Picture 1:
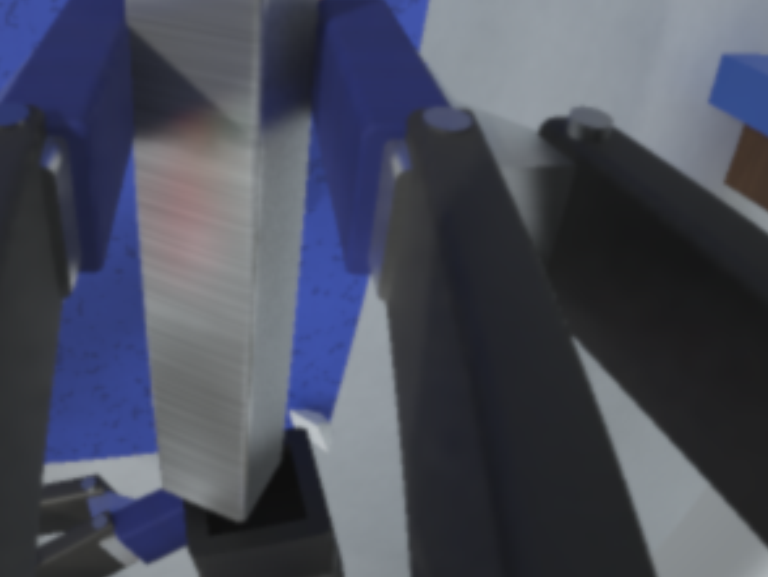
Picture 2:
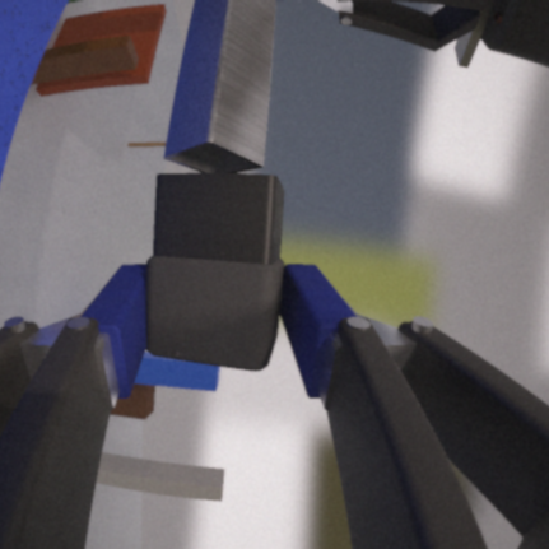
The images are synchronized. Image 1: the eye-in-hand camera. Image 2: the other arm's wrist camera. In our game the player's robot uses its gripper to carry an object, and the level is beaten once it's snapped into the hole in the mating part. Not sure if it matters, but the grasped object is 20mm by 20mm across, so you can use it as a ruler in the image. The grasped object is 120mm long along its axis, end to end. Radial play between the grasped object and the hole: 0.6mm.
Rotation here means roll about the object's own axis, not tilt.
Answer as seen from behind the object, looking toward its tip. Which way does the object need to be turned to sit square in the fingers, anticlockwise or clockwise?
anticlockwise
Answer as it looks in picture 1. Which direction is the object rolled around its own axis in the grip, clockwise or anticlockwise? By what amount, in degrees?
clockwise, 27°
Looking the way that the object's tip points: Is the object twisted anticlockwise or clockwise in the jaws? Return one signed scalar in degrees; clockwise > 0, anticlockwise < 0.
27
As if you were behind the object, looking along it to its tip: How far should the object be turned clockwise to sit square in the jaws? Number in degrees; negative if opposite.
-27
